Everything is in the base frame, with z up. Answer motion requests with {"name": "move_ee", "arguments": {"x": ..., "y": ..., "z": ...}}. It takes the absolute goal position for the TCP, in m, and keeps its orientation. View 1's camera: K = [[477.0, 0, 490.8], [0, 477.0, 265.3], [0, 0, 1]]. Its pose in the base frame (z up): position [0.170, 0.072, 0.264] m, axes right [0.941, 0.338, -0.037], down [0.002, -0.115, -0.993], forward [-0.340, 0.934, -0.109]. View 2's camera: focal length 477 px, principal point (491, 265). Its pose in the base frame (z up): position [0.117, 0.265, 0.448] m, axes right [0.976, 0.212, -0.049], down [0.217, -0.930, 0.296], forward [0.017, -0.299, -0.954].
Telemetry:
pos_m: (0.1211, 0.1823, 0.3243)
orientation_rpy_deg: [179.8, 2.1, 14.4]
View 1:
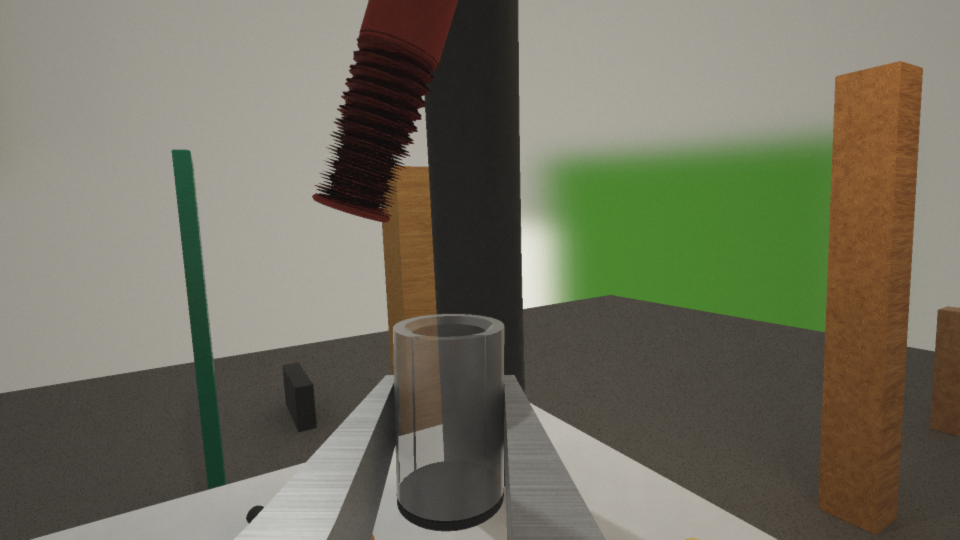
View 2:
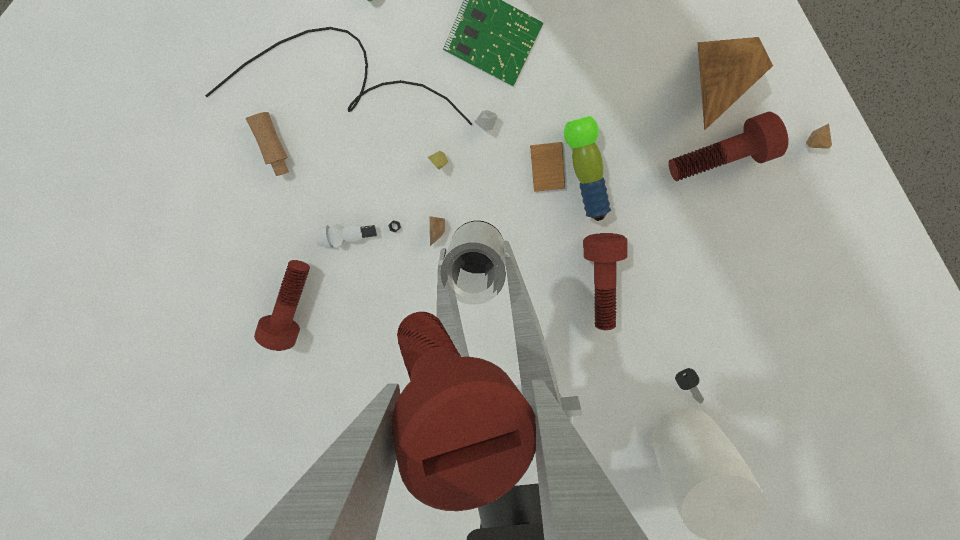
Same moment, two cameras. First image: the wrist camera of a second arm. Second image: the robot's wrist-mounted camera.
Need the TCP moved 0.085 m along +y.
{"name": "move_ee", "arguments": {"x": 0.1211, "y": 0.2673, "z": 0.3243}}
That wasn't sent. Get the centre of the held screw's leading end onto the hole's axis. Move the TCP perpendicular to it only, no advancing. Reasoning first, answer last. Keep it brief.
Now at (0.1211, 0.1823, 0.3243)
Move by (0.0172, 0.0198, -0.0009)
x: 0.1211 + 0.0172 = 0.1383
y: 0.1823 + 0.0198 = 0.2021
z: 0.3243 - 0.0009 = 0.3234
Answer: {"name": "move_ee", "arguments": {"x": 0.1383, "y": 0.2021, "z": 0.3234}}
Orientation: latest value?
[179.8, 2.1, 14.4]
